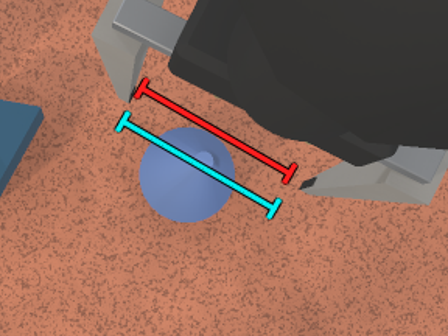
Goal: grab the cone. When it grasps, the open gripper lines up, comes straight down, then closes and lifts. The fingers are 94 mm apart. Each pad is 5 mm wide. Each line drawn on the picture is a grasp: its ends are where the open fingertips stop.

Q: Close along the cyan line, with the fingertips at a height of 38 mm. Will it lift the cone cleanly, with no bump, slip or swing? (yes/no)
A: yes
